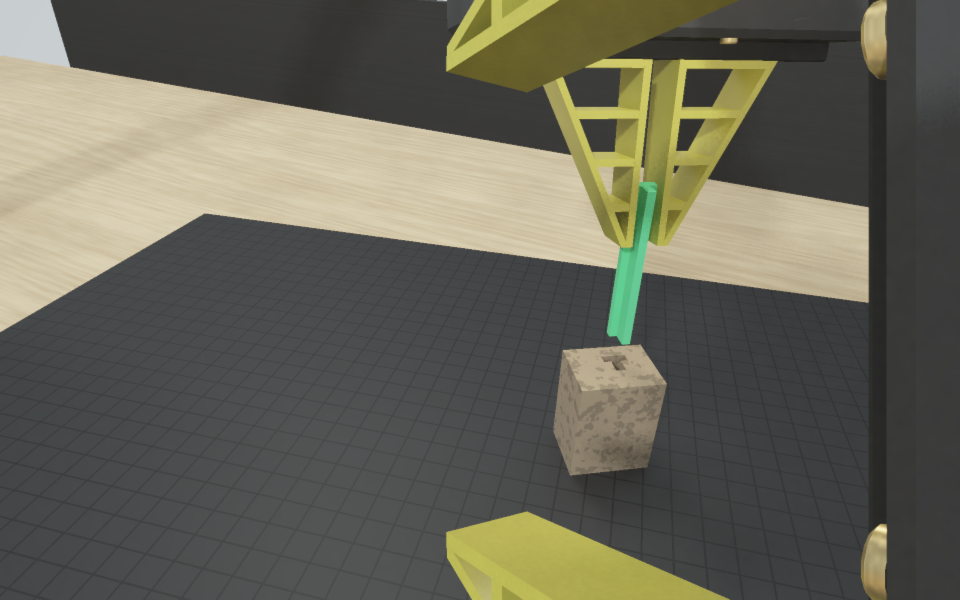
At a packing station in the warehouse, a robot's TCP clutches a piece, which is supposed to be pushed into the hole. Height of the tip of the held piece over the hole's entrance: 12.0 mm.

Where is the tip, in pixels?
(621, 338)
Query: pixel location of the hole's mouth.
(617, 361)
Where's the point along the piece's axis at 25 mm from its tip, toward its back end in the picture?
(631, 281)
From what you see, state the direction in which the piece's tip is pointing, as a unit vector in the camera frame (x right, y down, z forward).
[-0.03, 0.86, 0.51]
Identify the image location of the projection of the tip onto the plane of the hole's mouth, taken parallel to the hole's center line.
(617, 363)
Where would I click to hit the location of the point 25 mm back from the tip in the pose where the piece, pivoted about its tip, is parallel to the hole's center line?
(631, 281)
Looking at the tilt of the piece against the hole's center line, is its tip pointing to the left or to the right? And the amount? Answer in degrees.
0°
